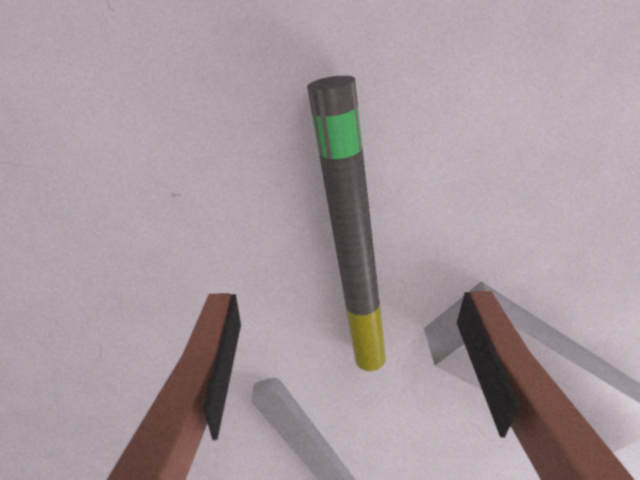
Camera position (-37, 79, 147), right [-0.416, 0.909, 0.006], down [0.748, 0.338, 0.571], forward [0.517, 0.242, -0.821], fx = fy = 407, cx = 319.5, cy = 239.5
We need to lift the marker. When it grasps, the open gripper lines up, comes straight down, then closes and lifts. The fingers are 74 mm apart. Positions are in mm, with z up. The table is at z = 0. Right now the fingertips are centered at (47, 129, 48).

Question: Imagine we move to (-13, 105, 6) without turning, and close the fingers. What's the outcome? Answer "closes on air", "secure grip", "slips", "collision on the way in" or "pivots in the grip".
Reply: secure grip

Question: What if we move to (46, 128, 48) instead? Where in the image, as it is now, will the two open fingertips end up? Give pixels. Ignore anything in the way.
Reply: (235, 307) and (457, 306)

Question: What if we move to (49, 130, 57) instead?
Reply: (234, 334) and (464, 332)

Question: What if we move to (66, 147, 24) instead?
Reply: (274, 311) and (450, 309)
